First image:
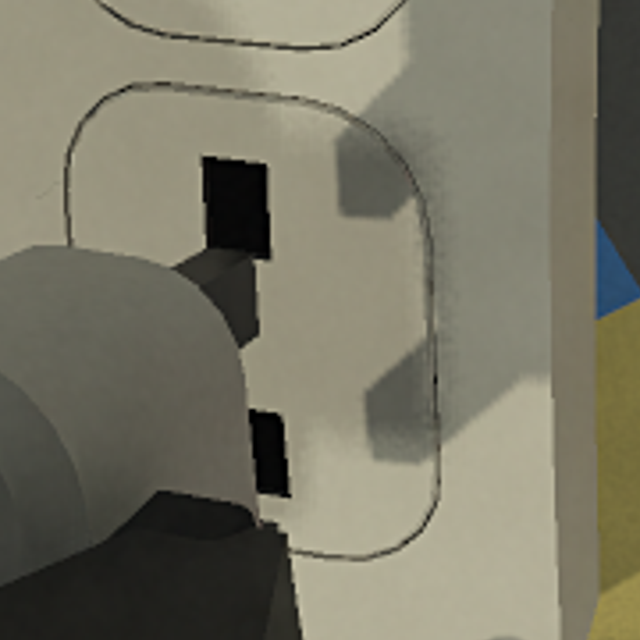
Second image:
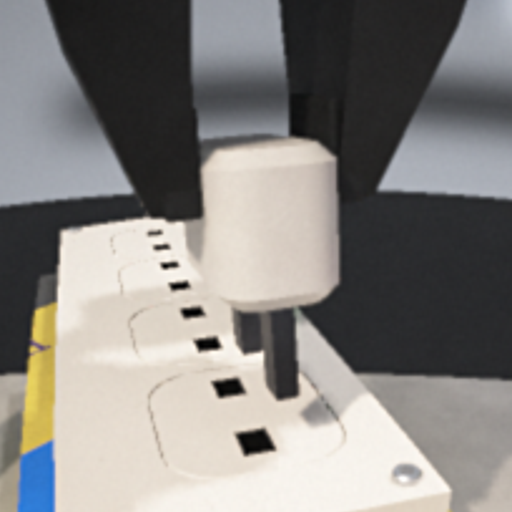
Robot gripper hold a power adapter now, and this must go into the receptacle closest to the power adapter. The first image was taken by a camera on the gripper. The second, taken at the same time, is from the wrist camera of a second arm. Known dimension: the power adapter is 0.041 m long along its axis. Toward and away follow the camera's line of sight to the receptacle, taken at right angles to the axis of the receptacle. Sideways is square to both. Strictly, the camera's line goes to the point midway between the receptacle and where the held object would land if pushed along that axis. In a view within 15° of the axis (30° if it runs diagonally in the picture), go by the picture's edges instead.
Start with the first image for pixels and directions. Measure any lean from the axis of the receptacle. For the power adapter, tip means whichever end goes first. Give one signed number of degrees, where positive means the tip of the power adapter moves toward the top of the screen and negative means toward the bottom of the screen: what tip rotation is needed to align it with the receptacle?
3
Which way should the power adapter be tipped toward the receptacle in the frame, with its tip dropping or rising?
rising
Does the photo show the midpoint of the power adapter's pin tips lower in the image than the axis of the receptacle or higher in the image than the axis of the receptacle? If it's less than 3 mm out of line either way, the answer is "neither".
lower
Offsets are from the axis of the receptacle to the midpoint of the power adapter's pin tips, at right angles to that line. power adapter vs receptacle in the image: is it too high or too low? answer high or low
low
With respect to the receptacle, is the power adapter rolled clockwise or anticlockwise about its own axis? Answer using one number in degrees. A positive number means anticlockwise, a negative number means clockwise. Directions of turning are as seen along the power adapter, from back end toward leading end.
+2
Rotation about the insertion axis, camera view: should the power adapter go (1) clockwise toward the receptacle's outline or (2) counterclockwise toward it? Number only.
1
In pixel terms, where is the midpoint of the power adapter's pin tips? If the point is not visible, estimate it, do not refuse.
[247, 425]
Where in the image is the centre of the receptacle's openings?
[244, 334]
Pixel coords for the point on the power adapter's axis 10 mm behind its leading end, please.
[190, 475]
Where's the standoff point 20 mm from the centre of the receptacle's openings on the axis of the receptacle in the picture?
[136, 434]
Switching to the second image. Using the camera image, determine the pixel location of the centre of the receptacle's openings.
[241, 412]
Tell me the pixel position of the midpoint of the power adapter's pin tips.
[264, 369]
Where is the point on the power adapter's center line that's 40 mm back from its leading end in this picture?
[248, 144]
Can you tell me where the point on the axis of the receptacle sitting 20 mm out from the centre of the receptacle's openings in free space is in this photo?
[235, 313]
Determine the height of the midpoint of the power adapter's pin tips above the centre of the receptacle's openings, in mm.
9.8 mm
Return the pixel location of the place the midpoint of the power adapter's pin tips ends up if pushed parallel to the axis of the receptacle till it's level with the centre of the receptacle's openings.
[266, 417]
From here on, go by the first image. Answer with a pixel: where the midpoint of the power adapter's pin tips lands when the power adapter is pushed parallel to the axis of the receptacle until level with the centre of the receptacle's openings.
[292, 376]
